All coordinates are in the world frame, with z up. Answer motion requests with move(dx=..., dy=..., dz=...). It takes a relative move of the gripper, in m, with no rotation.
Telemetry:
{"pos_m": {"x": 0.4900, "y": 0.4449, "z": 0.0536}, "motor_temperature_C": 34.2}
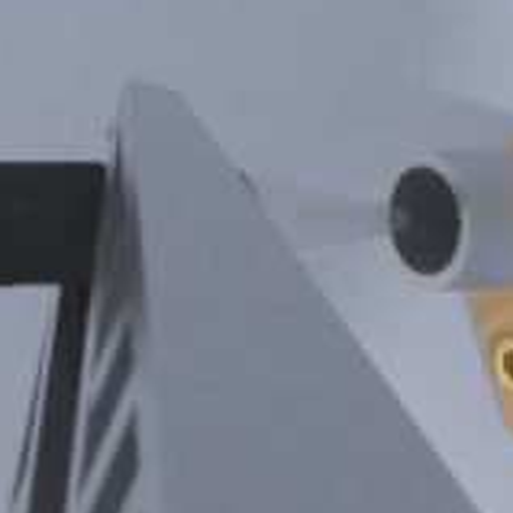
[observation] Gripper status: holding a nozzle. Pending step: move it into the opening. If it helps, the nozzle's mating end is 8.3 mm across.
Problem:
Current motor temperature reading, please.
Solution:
34.2 C
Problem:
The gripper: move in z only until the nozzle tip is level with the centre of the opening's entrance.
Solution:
move(dx=0.0000, dy=0.0000, dz=-0.0013)
